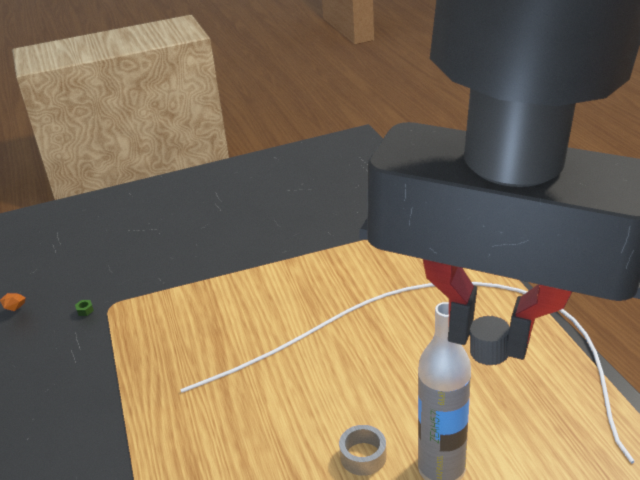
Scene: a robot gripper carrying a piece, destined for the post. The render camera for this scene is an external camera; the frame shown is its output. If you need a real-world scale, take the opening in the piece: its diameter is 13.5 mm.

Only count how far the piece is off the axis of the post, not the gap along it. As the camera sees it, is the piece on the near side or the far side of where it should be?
the near side
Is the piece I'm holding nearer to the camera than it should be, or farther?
It's nearer than it should be.
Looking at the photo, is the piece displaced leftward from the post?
No
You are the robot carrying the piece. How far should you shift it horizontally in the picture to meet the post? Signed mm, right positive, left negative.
-23.4 mm
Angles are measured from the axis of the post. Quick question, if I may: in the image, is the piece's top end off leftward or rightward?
It is off 3° leftward.
